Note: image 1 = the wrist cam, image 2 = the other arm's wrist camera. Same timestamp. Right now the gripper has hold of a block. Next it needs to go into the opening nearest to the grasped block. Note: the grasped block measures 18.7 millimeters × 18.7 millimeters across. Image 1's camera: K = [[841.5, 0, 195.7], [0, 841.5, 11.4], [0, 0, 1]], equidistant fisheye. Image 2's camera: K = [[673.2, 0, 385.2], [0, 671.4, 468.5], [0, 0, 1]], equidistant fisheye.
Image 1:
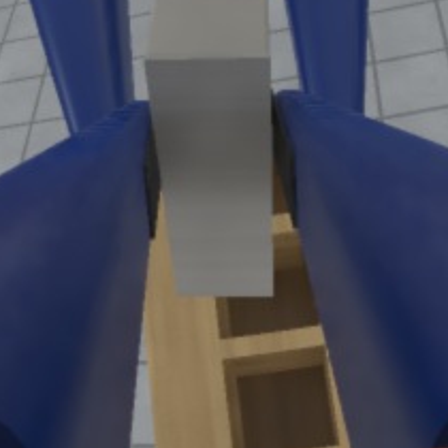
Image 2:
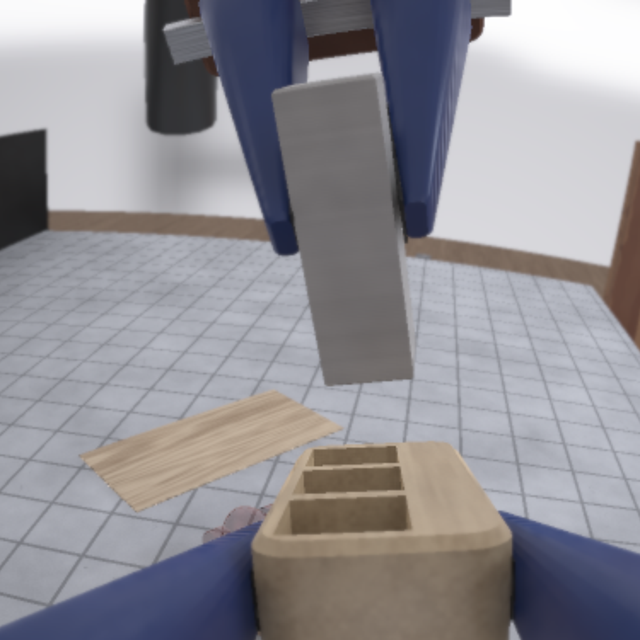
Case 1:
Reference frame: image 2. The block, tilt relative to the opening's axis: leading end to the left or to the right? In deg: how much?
6.1° right

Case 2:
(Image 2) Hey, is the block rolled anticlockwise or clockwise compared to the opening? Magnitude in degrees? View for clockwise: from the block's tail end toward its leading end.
6.4° clockwise

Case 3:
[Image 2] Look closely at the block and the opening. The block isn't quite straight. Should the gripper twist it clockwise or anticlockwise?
anticlockwise

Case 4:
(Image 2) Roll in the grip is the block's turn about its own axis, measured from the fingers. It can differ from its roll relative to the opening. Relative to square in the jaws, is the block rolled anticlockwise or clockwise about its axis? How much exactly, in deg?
4.6° clockwise

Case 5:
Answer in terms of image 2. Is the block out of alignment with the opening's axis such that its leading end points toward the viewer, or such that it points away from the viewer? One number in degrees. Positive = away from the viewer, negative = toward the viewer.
22.5

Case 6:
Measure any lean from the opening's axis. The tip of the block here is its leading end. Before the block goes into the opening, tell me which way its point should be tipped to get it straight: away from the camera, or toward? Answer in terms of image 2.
Toward

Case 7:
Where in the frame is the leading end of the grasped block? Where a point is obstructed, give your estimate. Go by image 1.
(226, 261)

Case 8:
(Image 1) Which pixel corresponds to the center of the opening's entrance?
(264, 283)

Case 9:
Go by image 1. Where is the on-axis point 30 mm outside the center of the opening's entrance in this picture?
(255, 251)

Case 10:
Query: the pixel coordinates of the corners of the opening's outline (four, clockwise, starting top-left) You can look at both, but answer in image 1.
(208, 243), (307, 228), (322, 325), (219, 339)

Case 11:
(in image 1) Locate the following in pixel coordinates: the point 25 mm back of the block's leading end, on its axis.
(220, 179)

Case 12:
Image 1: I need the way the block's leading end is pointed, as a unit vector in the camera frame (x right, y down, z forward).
[0.07, 0.81, 0.58]

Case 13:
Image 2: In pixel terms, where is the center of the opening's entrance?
(349, 479)

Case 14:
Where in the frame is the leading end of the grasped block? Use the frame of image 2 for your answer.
(372, 364)

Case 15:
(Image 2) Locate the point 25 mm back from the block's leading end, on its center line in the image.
(356, 256)

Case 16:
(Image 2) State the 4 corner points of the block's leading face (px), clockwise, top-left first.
(338, 351), (413, 344), (411, 379), (328, 386)

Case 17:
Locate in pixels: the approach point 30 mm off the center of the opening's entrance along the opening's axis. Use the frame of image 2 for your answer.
(343, 346)

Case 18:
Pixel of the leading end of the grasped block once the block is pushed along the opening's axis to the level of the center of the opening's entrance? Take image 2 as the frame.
(377, 478)

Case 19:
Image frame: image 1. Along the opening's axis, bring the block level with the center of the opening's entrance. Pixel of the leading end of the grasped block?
(237, 288)
